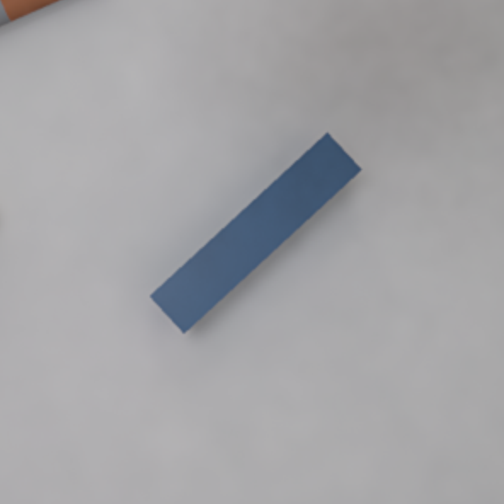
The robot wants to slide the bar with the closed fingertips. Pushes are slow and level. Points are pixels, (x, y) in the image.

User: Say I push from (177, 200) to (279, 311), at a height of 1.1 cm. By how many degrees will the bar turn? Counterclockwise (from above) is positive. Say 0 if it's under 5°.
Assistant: 53
